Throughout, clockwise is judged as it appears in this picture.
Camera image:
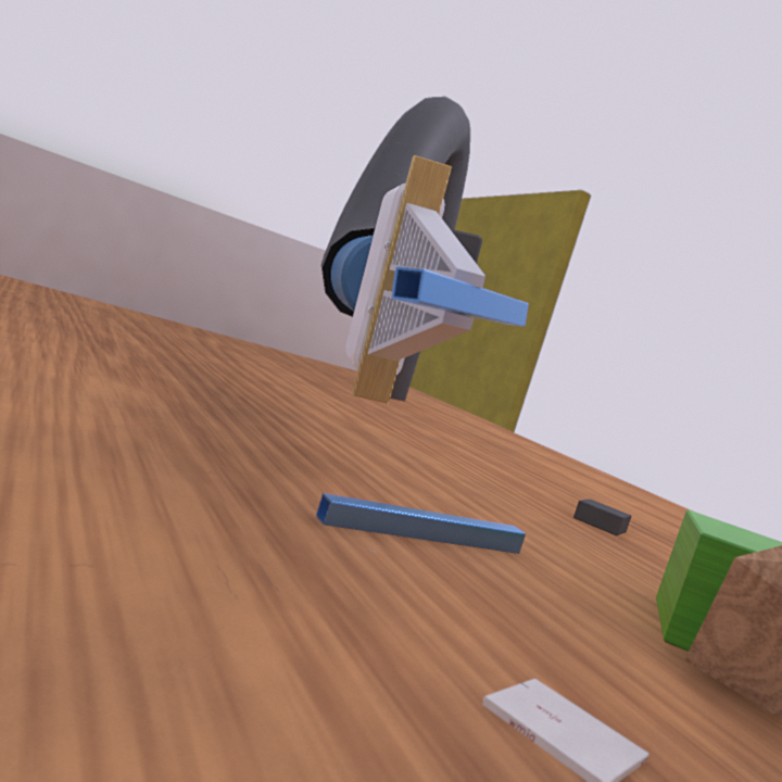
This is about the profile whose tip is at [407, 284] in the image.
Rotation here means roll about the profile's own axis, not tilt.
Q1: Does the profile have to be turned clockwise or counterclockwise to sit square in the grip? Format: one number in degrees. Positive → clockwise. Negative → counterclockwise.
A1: 7
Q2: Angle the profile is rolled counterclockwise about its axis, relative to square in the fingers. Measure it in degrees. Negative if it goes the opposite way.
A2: 7
